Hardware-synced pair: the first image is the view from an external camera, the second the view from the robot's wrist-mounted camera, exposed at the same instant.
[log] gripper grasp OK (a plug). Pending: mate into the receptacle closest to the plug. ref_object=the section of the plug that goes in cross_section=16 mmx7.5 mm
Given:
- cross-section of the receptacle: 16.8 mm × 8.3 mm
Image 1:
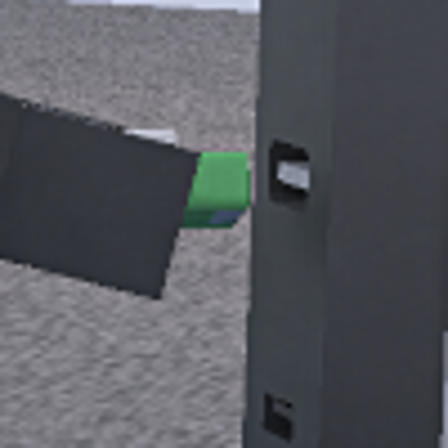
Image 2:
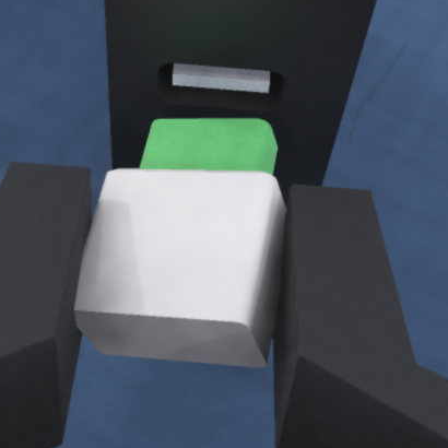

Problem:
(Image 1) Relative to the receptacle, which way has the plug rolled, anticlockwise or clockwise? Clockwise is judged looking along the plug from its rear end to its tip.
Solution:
Anticlockwise
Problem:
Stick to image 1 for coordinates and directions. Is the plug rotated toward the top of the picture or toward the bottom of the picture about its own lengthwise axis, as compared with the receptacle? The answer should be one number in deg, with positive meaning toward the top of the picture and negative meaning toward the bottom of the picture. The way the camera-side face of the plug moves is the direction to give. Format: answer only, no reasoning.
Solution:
18
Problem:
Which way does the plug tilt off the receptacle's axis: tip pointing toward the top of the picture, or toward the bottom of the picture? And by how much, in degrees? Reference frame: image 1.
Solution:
Up, 1°
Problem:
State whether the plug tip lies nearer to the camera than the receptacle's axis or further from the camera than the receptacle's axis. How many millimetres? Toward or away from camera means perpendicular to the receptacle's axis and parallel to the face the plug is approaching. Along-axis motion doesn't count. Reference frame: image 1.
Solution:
Further, 0.5 mm
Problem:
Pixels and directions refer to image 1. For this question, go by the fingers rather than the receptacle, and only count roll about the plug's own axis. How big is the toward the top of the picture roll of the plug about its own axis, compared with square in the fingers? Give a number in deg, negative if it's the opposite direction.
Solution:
18
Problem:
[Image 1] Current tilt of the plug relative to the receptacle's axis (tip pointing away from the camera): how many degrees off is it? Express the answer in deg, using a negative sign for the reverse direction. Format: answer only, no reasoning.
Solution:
-8
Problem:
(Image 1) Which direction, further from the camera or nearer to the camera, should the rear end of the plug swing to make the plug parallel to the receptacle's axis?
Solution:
Nearer
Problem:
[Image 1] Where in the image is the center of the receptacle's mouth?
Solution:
(288, 175)
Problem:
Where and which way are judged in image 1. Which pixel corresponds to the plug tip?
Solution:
(240, 190)
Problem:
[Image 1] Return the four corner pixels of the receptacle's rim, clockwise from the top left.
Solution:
(269, 138), (309, 150), (307, 214), (267, 200)
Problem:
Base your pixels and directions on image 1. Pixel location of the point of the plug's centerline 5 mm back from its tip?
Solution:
(202, 190)
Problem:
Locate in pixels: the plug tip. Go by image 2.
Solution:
(214, 134)
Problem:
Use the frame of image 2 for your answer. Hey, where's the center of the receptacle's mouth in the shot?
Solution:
(220, 88)
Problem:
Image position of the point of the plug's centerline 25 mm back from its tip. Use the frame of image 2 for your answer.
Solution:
(174, 309)
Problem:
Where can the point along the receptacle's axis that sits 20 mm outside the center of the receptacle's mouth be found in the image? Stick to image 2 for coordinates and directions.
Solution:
(212, 216)
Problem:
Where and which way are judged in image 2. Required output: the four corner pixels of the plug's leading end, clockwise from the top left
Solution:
(148, 117), (268, 117), (280, 152), (165, 151)
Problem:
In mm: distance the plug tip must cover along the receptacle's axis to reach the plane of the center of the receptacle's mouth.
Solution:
6.3 mm
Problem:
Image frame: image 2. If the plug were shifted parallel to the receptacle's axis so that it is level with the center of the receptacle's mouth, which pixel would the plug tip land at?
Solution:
(217, 97)
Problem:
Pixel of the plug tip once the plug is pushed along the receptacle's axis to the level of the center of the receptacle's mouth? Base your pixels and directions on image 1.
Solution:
(286, 191)
